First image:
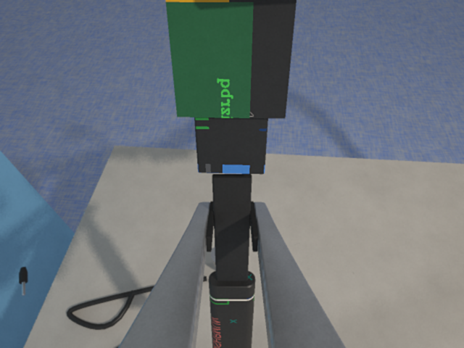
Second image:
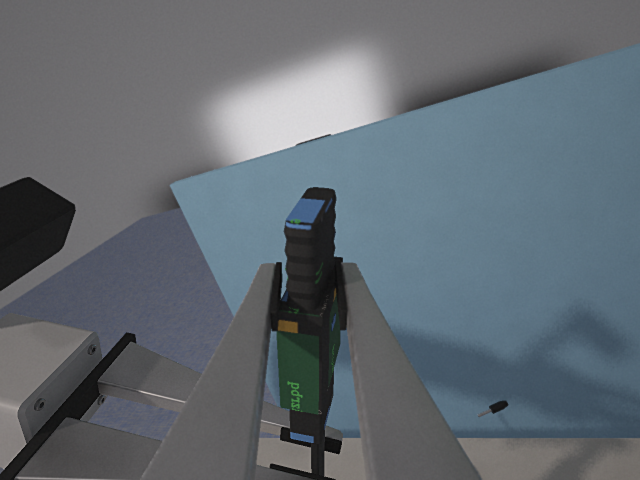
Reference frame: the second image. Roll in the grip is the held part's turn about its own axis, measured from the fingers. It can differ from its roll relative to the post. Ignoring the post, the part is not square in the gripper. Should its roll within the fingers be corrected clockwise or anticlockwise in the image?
Anticlockwise
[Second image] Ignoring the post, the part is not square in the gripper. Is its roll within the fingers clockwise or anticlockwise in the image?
Clockwise
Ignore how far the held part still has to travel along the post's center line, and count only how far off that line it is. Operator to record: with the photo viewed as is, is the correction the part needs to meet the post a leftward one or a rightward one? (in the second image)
Rightward
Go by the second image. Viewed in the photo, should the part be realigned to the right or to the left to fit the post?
Right
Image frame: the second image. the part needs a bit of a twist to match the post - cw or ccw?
ccw
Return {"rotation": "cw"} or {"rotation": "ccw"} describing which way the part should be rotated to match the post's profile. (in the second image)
{"rotation": "ccw"}
